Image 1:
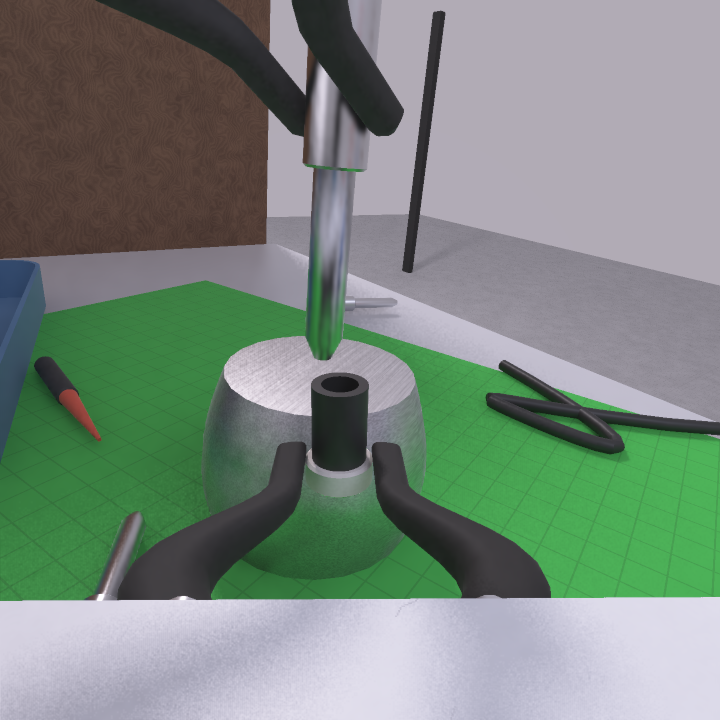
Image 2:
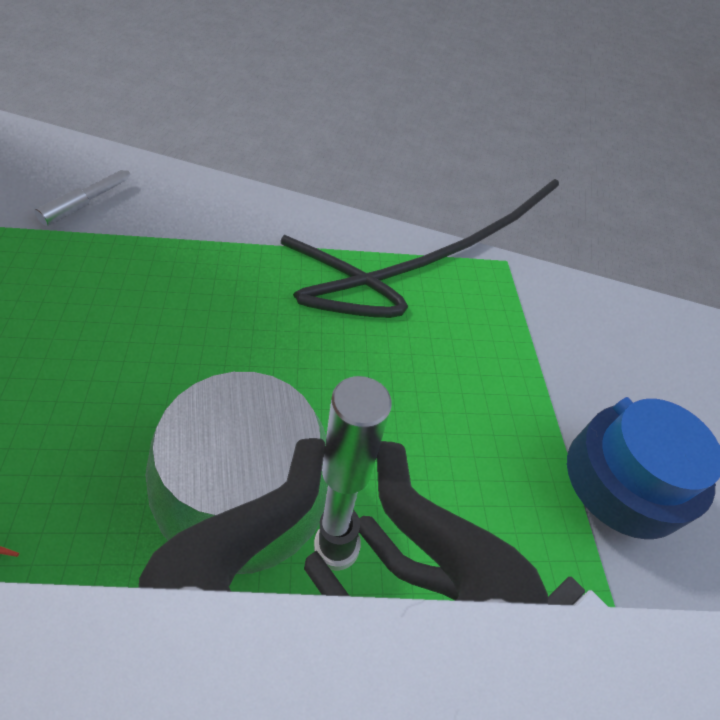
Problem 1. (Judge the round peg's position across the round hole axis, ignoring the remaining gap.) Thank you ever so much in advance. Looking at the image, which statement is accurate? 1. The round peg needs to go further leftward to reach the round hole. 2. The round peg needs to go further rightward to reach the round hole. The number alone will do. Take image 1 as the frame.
2

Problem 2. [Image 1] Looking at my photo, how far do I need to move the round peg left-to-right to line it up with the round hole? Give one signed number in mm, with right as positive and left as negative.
+3.7 mm

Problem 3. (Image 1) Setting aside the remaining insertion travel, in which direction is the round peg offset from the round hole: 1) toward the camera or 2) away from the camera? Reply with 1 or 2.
1

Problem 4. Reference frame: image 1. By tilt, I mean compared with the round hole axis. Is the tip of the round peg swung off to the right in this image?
No.
